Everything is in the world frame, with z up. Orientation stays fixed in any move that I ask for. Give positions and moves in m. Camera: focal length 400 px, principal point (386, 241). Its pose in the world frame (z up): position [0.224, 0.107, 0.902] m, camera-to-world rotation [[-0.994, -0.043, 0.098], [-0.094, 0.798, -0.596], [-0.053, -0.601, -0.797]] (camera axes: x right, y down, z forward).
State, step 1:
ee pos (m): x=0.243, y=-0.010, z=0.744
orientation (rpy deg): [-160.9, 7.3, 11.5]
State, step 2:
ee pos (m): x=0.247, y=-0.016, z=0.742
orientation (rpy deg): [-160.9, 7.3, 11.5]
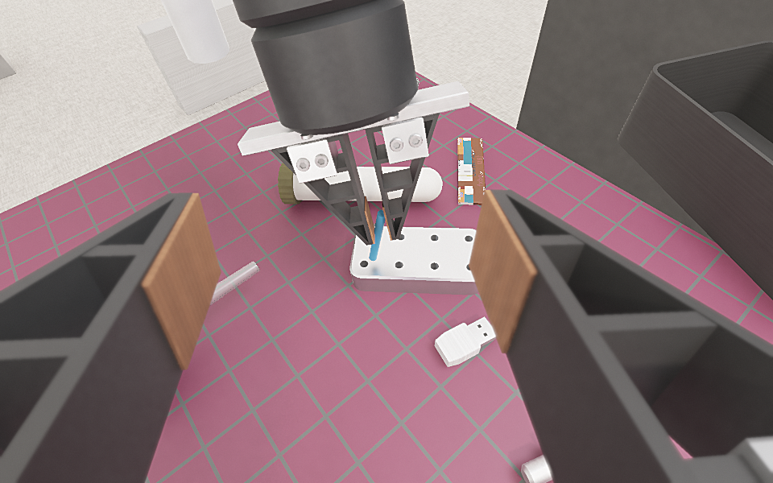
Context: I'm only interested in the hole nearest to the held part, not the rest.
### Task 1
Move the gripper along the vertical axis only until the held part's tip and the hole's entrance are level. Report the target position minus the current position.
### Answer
x=0.000, y=0.000, z=-0.006

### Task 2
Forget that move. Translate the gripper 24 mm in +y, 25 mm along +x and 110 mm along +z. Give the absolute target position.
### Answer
x=0.272, y=0.008, z=0.852
